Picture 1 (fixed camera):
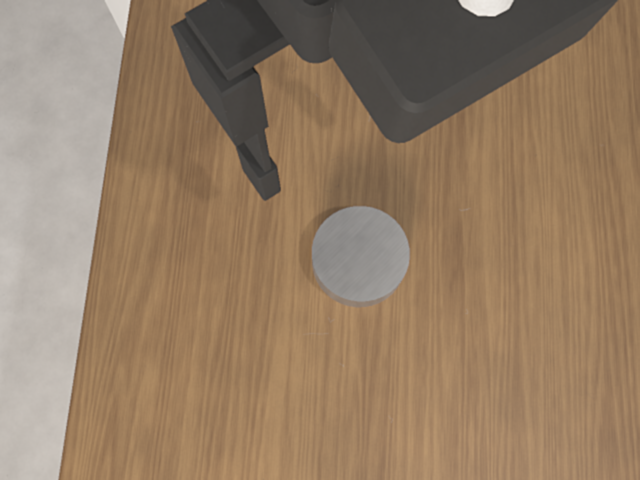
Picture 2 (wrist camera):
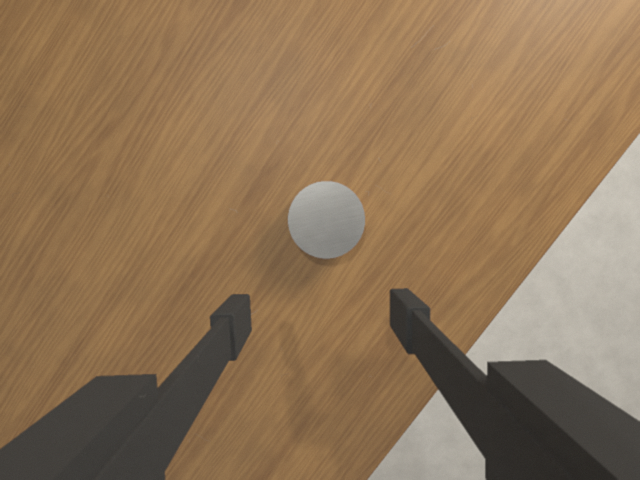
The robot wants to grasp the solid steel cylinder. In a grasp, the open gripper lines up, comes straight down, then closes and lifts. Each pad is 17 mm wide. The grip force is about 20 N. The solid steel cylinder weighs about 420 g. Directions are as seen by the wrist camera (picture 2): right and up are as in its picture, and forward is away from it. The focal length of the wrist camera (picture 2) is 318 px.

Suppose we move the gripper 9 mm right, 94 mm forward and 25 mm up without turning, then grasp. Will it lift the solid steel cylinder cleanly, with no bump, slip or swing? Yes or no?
No
